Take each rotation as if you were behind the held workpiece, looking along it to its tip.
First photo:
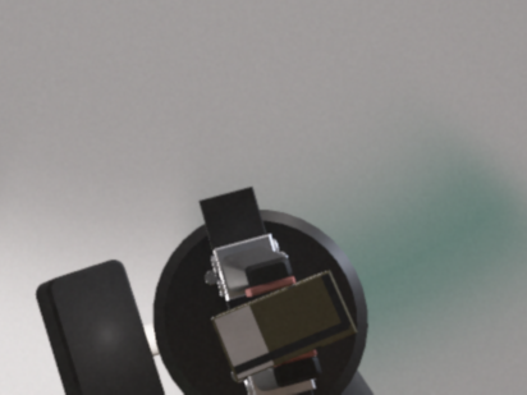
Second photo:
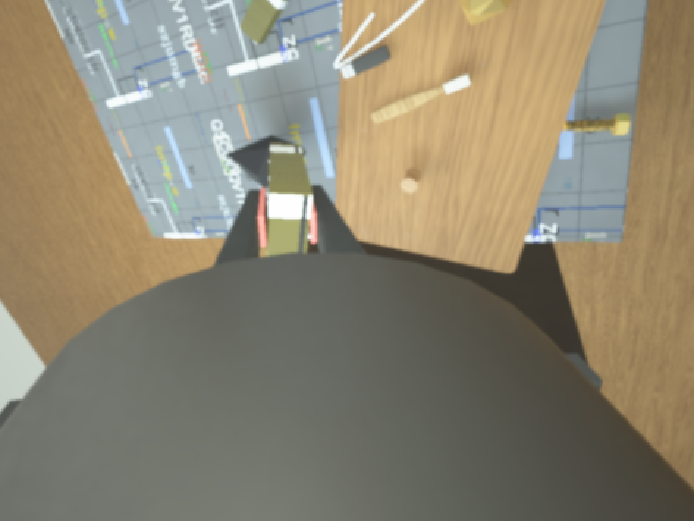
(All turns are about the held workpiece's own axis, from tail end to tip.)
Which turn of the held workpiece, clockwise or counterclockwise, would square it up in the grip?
counterclockwise
